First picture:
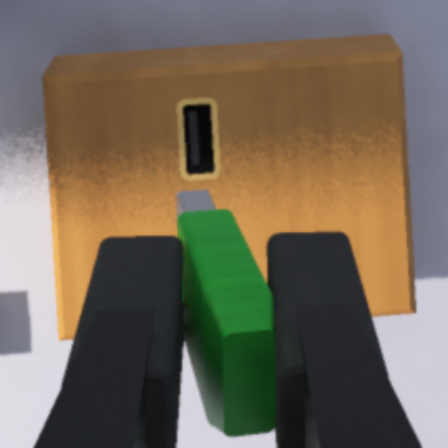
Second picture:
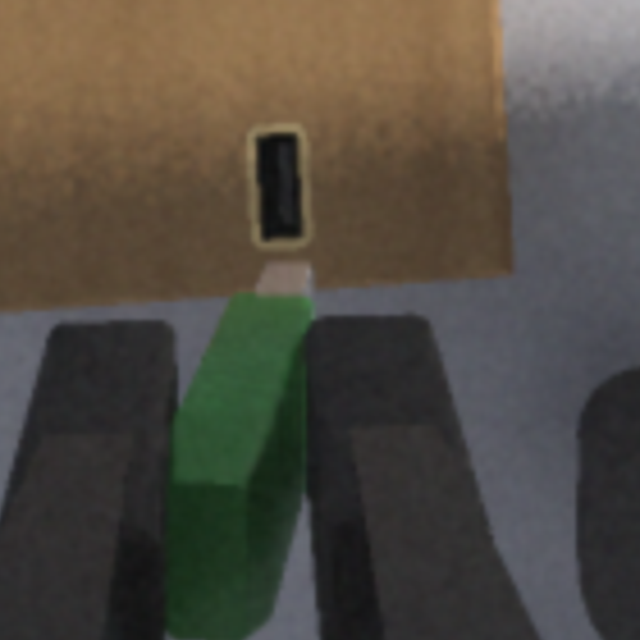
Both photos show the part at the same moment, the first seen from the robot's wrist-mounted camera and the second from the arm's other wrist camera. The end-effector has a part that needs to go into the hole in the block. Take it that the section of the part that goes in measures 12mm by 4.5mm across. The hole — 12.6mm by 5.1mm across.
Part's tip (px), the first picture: x=192, y=232
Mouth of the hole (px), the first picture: x=198, y=139
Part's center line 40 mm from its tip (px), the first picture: x=242, y=365
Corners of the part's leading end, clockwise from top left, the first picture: x=176, y=190, x=208, y=188, x=208, y=272, x=177, y=275
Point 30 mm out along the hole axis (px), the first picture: x=194, y=194
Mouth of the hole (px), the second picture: x=279, y=186
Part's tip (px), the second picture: x=290, y=326
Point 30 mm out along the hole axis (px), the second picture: x=286, y=274
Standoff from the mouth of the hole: 45 mm
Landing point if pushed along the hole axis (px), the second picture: x=278, y=184
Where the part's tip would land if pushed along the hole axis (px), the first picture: x=198, y=140

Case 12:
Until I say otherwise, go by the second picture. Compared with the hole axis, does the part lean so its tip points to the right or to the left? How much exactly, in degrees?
Right, 9°

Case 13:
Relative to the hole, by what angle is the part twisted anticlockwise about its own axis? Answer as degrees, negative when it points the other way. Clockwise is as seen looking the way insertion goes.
-3

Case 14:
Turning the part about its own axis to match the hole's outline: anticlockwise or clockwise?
Anticlockwise

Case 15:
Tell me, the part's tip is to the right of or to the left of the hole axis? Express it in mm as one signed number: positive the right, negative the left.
0

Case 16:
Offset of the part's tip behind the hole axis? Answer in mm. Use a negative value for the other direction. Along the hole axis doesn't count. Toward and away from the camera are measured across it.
0

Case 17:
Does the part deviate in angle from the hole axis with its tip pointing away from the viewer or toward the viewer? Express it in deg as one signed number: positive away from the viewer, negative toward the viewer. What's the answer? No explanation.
1

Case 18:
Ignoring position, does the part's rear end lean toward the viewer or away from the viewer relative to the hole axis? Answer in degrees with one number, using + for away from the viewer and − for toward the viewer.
-1
